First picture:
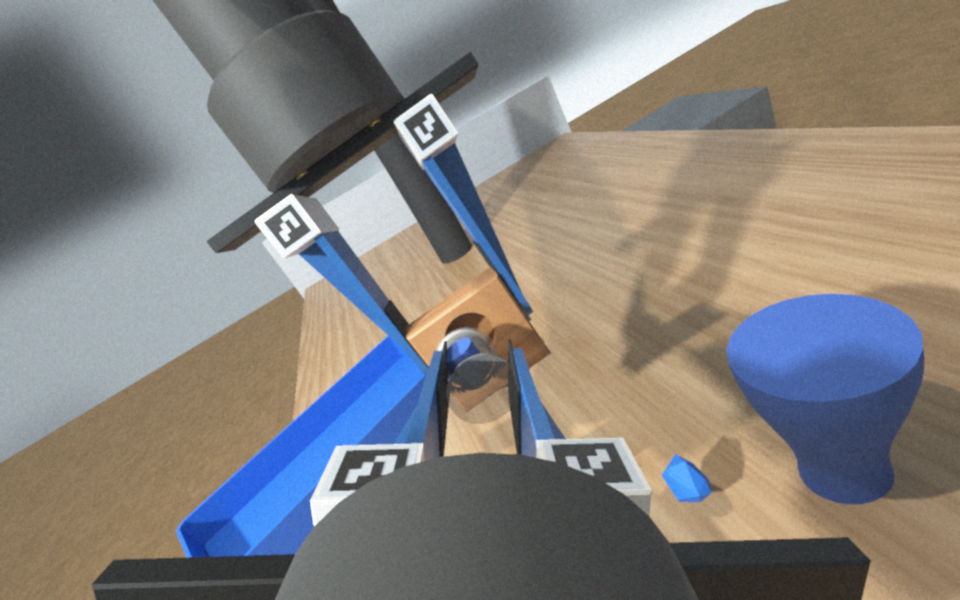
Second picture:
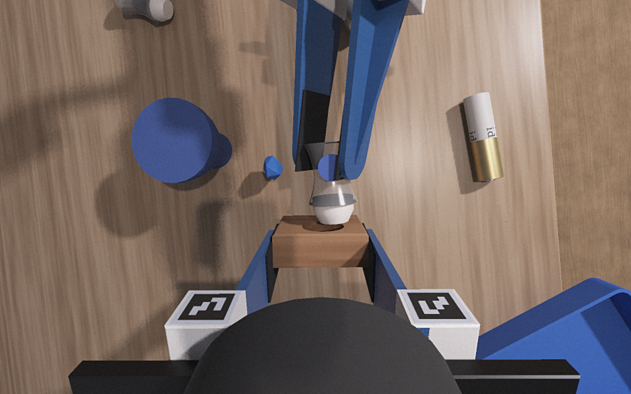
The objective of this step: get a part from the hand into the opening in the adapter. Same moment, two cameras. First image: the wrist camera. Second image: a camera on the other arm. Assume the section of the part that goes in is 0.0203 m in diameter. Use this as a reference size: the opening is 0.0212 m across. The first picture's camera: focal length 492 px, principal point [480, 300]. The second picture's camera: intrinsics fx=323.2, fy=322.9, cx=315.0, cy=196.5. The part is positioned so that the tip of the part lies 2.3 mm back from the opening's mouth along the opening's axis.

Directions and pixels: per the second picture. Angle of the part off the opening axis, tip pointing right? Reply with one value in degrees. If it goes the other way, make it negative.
4
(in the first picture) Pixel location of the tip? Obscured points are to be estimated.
[460, 349]
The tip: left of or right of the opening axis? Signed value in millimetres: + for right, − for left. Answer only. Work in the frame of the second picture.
5.7
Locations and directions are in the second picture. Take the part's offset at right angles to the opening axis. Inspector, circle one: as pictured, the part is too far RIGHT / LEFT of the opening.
Right
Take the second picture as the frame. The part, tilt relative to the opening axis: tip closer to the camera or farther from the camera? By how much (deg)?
1° closer
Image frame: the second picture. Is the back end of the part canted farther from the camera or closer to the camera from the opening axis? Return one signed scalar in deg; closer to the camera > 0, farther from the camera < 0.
-1
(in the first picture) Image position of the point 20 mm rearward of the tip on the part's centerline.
[471, 368]
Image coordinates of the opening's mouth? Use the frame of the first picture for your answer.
[470, 337]
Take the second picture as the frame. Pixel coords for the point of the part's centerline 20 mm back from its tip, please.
[331, 181]
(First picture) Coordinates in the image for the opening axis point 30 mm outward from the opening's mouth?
[482, 366]
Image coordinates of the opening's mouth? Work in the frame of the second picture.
[322, 226]
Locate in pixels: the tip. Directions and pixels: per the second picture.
[334, 221]
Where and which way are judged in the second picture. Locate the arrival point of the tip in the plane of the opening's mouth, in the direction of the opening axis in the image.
[334, 225]
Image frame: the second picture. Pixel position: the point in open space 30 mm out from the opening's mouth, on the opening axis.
[322, 166]
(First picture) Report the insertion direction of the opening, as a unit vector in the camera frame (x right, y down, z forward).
[-0.16, -0.26, 0.95]
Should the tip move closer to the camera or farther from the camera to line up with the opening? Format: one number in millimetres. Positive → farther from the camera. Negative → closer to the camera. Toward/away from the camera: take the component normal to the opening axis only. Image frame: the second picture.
-1.0
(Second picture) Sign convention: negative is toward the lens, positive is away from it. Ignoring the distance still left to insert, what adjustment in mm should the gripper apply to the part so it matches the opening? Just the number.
-1.0
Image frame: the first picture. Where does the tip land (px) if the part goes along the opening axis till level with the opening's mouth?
[460, 347]
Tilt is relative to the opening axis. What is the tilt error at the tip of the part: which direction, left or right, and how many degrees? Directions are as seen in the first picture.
Left, 4°
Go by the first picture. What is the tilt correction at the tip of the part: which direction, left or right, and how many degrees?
Right, 4°
